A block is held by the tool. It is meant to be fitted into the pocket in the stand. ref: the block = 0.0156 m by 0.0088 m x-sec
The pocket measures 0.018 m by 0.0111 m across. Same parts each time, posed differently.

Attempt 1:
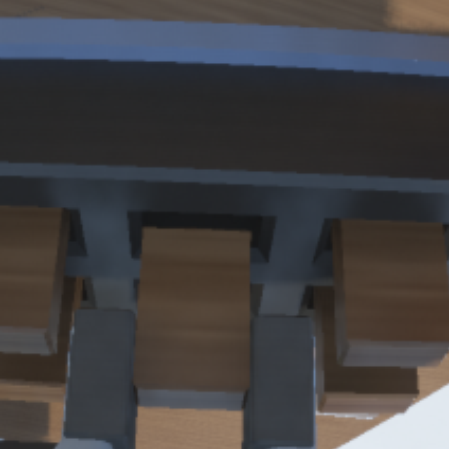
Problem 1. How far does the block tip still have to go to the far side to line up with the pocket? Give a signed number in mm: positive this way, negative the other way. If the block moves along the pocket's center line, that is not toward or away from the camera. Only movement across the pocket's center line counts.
-0.5
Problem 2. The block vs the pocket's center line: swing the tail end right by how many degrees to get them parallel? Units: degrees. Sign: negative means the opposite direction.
0
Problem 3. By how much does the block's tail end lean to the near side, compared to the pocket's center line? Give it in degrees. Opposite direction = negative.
0
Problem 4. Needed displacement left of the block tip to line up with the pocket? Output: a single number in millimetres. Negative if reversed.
-0.6
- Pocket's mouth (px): (200, 238)
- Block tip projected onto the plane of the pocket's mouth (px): (196, 239)
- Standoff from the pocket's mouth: 0.2 mm

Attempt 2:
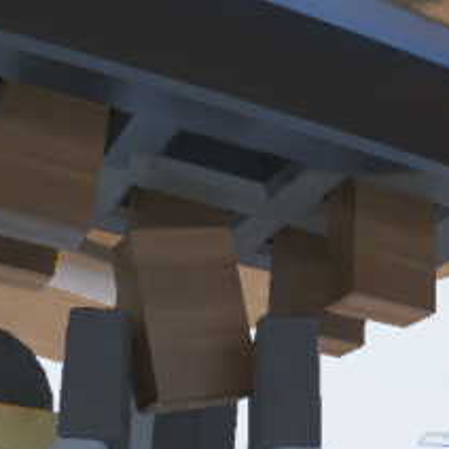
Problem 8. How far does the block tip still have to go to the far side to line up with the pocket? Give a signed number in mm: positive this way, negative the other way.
1.9
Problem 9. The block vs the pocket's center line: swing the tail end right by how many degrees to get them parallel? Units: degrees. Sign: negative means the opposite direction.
-16
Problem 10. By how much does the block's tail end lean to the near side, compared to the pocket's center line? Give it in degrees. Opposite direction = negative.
-6
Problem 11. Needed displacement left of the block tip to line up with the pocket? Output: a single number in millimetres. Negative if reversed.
-7.6
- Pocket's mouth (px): (226, 166)
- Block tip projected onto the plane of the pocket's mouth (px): (178, 155)
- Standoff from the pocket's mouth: 13.4 mm

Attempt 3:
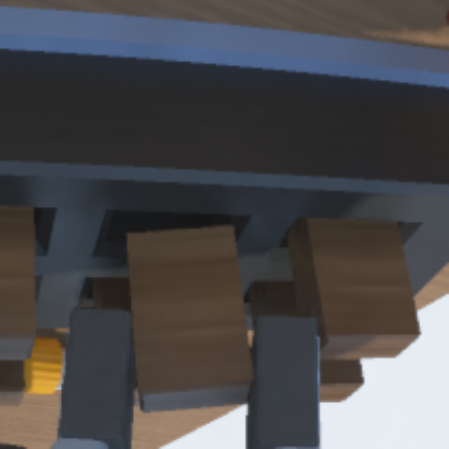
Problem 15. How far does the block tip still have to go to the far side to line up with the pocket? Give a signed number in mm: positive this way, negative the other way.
-1.0
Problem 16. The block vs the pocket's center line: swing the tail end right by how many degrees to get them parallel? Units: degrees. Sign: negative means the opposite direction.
0
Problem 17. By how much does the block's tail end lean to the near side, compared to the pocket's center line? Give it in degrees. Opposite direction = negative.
2
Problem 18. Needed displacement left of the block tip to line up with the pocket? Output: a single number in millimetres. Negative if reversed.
1.4
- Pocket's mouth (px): (169, 237)
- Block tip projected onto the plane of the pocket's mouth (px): (179, 239)
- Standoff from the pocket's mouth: 0.3 mm

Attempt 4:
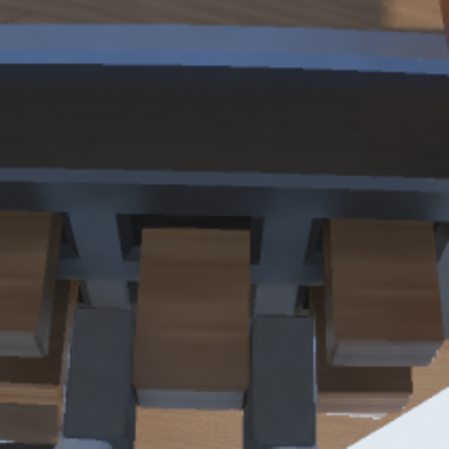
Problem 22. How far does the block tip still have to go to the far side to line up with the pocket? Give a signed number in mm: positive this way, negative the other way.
0.2
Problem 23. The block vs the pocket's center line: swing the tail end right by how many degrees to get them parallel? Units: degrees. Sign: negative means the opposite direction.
0
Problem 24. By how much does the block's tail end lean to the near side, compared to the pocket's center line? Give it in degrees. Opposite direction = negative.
0
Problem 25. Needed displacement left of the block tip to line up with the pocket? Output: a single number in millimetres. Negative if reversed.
0.9
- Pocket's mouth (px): (190, 240)
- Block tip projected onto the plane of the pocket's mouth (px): (196, 239)
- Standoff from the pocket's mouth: 0.2 mm

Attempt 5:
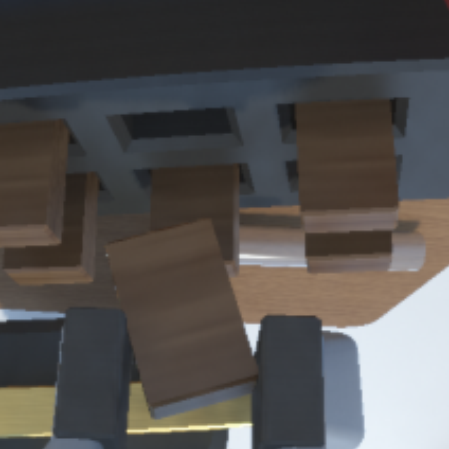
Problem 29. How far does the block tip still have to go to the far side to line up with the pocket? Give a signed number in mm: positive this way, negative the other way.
11.8
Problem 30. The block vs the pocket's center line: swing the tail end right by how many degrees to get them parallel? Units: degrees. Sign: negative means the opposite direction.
-16
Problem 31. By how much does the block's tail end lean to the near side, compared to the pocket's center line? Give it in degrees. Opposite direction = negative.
4
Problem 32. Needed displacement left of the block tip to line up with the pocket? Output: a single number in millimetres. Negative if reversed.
-2.5
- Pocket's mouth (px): (176, 131)
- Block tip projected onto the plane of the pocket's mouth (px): (161, 97)
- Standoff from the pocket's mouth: 24.2 mm

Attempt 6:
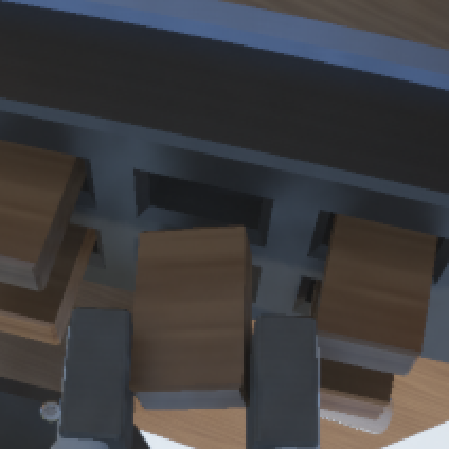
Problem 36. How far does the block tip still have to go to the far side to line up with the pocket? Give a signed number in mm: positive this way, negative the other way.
1.7
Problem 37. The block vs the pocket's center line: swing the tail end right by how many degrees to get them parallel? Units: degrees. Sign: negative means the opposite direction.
-12
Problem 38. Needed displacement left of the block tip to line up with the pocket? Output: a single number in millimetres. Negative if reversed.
0.6
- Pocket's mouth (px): (201, 209)
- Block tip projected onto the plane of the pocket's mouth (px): (207, 204)
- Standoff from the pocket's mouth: 6.5 mm

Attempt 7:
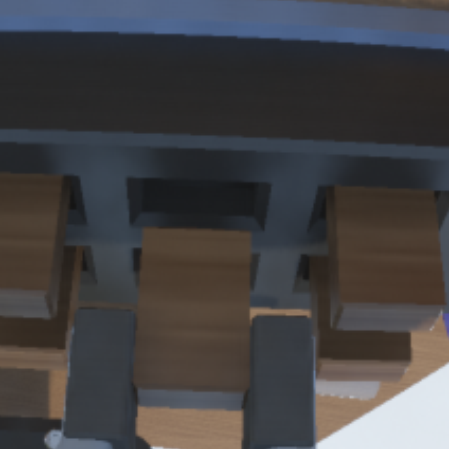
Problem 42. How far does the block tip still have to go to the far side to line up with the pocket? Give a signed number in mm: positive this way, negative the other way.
0.0
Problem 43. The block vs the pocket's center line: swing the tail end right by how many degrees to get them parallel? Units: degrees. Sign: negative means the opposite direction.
0
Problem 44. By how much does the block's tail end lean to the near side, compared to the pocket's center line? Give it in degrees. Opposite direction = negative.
0
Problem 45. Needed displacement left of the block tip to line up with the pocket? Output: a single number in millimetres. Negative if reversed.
0.0
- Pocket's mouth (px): (197, 205)
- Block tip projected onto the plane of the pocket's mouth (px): (197, 205)
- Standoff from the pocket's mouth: 6.1 mm

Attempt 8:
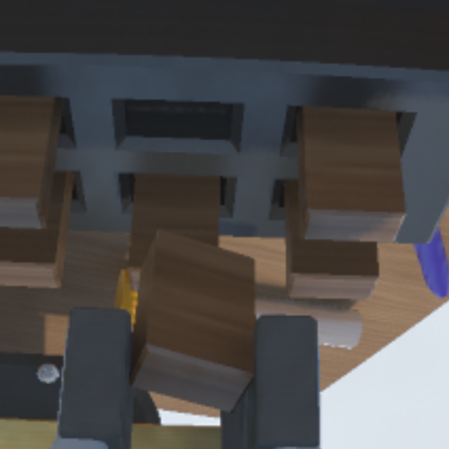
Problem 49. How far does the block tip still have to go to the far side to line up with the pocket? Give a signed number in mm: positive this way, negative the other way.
-2.2
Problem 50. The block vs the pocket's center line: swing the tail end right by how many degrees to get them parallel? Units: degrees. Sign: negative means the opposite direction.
1
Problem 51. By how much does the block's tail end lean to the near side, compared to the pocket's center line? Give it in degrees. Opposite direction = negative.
21
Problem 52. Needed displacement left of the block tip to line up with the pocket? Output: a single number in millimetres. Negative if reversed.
4.2
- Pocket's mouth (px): (177, 127)
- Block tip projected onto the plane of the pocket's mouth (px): (202, 136)
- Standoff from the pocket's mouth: 23.9 mm
